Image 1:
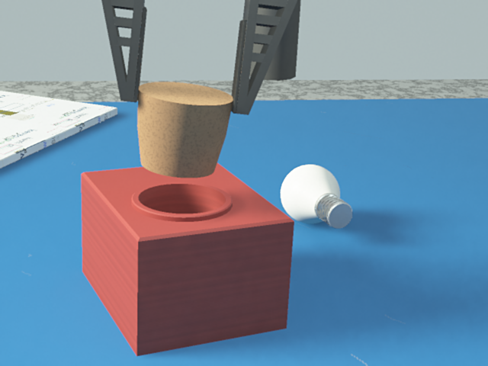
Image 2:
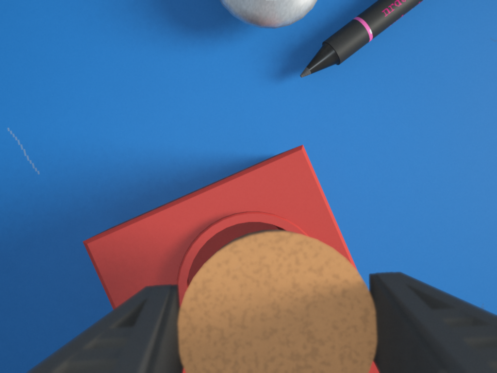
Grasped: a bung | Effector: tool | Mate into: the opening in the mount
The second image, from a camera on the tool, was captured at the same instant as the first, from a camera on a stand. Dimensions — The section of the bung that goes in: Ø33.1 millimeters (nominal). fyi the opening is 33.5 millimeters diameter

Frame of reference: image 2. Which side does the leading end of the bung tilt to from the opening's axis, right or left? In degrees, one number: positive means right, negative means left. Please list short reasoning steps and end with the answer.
Leading end at (268, 296)
20 mm back along its center line: (274, 319)
If it were straight, that would be at (283, 317)
The difference has a component of 8.6 px left
At about 5.2 px/mm, that's 8.6 / 5.2 = 1.7 mm
Its tail end leans asin(1.7 / 20) = 5° that way, so its leading end points right
=> 5

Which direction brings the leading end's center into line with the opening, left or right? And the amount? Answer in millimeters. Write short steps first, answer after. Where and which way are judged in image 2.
Leading end at (268, 296), opening at (253, 288)
Gap along the axis ≈ 13.0 mm
Pushed straight in, it lands at (261, 285)
Its miss has a component of 7.4 px right
Scale that way ≈ 3.95 px/mm
Offset = 7.4 / 3.95 = 1.9 mm
=> 1.9 mm left

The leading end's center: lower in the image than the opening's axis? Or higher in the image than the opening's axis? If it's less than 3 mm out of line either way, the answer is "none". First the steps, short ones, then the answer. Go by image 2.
Leading end at (268, 296), opening at (253, 288)
Gap along the axis ≈ 13.0 mm
Pushed straight in, it lands at (261, 285)
Its miss has a component of 2.7 px toward the top of the picture
Scale that way ≈ 3.98 px/mm
Offset = 2.7 / 3.98 = 0.7 mm
=> none
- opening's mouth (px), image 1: (182, 198)
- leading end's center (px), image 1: (177, 166)
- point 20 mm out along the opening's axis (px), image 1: (183, 148)
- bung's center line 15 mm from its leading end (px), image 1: (182, 127)
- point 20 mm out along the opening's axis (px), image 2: (264, 306)
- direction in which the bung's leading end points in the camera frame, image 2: [-0.02, -0.01, 1.00]
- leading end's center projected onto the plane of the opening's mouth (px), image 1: (177, 198)

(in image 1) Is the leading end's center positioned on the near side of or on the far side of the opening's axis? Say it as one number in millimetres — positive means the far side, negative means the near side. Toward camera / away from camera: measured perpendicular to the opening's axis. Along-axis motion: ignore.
-0.6

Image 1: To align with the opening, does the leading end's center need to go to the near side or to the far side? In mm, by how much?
0.6 mm to the far side

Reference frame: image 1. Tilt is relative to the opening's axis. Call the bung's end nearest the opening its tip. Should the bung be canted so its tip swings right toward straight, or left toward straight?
Right

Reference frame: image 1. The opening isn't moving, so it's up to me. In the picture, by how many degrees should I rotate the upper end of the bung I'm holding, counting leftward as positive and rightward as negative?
5°
